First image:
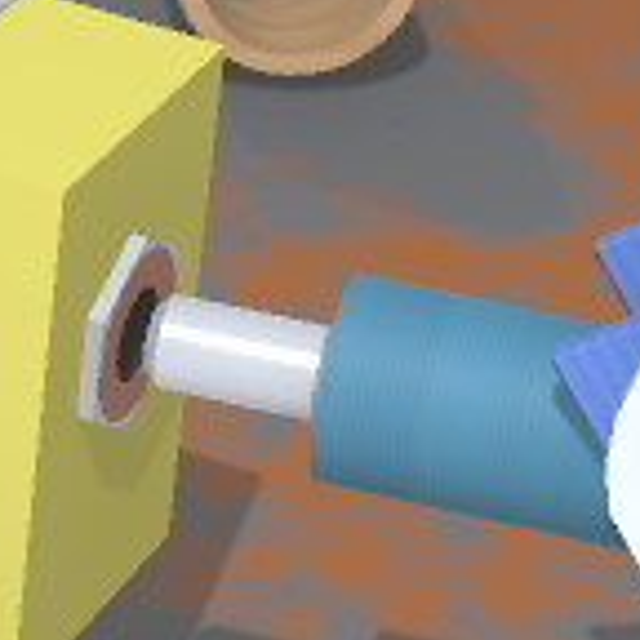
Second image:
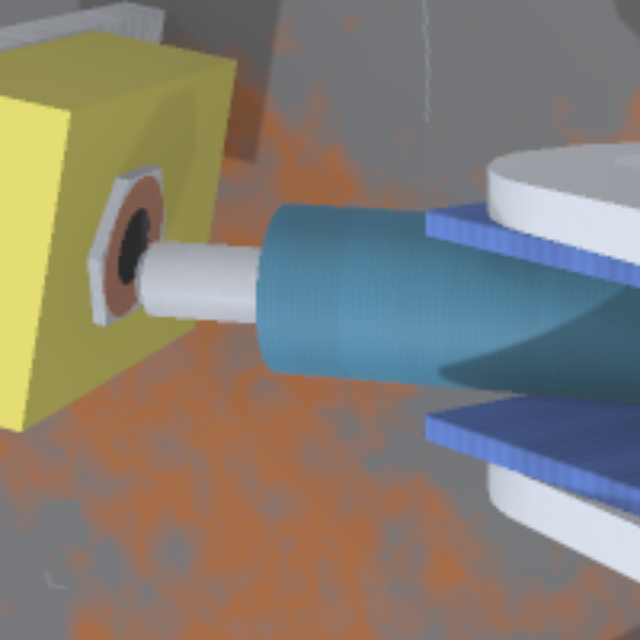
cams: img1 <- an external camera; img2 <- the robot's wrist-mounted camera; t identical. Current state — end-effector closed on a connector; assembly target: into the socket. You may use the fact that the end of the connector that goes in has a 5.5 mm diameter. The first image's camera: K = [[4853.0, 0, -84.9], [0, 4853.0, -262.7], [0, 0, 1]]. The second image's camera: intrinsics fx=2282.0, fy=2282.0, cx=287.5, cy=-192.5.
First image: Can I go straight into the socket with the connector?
No. Swing the connector's tail end 5° toward the bottom of the picture and 8° nearer to the camera, pivoting on its leading end. Move the connector 2.2 mm further from the camera. Then push it straight in.
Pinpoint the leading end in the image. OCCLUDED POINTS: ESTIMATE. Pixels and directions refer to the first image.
x=152, y=337
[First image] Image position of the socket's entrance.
x=136, y=333
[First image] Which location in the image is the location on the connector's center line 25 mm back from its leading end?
x=574, y=429
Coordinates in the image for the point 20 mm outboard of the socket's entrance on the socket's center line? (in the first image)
x=453, y=432
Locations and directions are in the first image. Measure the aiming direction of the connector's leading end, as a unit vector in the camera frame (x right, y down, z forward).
[-0.95, -0.18, 0.24]
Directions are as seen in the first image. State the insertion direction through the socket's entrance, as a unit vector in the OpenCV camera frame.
[-0.89, -0.24, 0.39]
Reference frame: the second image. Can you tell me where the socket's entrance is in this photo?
x=134, y=245
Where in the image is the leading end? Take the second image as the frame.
x=144, y=277
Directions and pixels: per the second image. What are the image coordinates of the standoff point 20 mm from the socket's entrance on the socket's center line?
x=384, y=307
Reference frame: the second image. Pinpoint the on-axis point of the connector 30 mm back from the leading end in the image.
x=537, y=305
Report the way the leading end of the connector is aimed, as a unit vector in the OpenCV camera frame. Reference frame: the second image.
[-0.95, 0.00, 0.32]
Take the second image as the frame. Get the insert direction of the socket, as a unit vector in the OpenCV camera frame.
[-0.93, -0.16, 0.32]
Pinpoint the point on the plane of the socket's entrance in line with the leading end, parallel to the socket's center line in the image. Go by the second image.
x=124, y=272
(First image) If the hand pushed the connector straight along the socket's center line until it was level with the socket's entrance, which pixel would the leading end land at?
x=126, y=329
